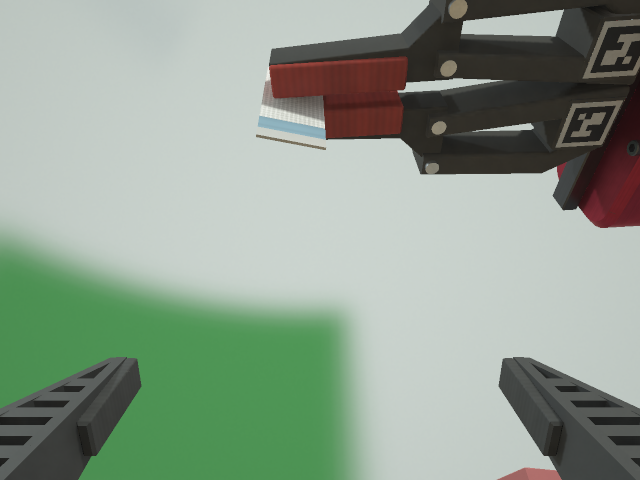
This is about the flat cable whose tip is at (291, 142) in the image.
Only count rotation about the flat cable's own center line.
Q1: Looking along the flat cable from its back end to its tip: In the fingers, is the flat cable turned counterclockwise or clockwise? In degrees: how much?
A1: Counterclockwise, 16 degrees

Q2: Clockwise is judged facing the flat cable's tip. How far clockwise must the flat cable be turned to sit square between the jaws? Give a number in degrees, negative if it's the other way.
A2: -16

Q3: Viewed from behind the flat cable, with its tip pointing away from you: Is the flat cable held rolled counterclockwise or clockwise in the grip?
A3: Counterclockwise

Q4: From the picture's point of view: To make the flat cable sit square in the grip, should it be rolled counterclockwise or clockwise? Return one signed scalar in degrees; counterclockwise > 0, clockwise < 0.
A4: 16
